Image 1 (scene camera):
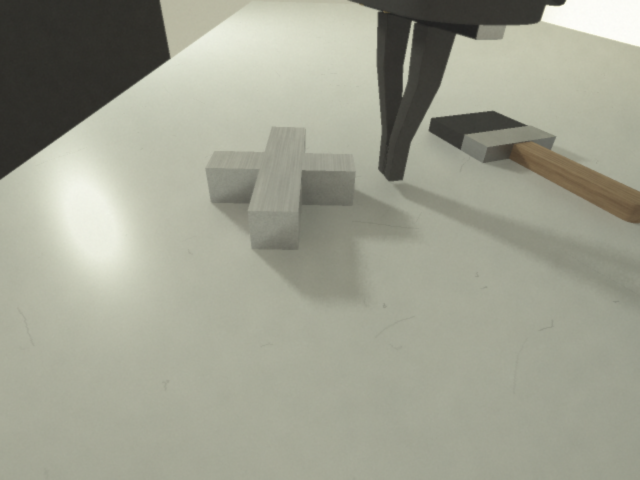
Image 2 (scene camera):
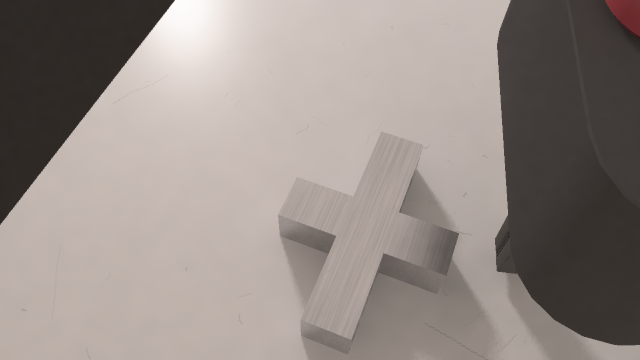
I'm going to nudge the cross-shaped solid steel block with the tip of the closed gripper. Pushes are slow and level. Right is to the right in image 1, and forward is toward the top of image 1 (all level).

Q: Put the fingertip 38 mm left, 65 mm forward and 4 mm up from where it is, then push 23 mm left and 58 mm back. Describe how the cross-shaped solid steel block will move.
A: It slides, and turns counterclockwise by about 10° (seen from above).
